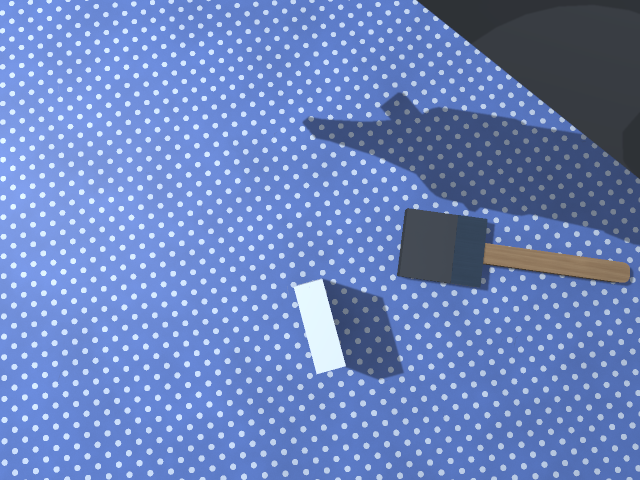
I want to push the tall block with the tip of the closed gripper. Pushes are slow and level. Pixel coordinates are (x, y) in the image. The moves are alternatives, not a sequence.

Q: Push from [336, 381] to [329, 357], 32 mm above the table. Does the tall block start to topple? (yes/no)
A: no

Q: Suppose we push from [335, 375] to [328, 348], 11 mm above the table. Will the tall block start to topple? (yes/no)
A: no

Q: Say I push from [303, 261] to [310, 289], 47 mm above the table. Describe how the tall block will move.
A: It slides along with almost no turn.

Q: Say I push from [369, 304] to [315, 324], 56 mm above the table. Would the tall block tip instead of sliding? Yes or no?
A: Yes

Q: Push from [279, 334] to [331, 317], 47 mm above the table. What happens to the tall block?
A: It starts to tip over.

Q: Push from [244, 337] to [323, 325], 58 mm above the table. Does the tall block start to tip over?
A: Yes.

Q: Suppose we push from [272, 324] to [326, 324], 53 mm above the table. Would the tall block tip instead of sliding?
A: Yes
